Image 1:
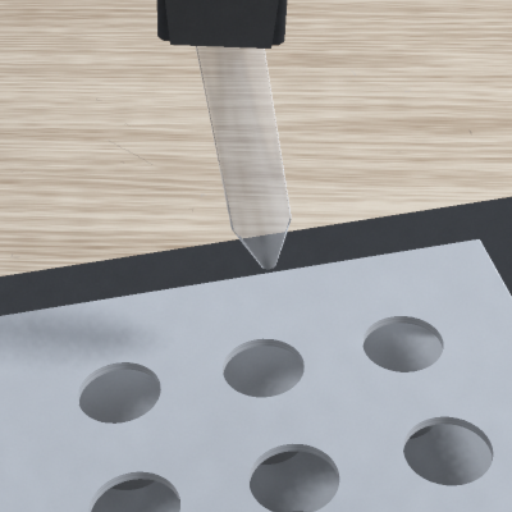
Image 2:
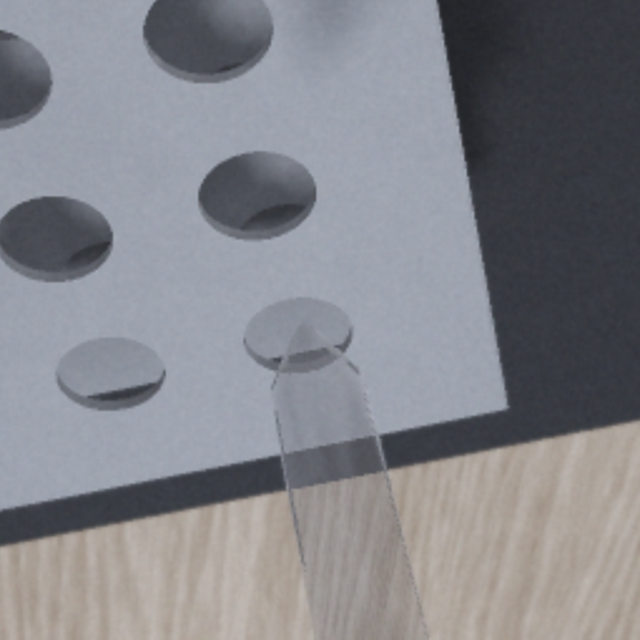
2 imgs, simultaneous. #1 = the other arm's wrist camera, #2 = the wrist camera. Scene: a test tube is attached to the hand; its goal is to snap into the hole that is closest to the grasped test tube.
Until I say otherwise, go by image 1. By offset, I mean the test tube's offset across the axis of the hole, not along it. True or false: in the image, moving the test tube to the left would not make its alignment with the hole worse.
True
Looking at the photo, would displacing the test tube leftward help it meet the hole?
Yes
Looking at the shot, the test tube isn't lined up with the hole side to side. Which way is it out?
Right
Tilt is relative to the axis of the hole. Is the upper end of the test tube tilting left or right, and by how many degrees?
Left, 6 degrees
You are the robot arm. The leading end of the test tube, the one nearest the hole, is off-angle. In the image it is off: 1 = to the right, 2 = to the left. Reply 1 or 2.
1
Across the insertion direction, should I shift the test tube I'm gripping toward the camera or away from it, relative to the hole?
I should shift it toward the camera.
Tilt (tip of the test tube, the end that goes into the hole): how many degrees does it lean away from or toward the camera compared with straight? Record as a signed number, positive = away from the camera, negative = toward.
-3°
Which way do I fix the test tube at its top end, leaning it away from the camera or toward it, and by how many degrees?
Toward the camera, 3°
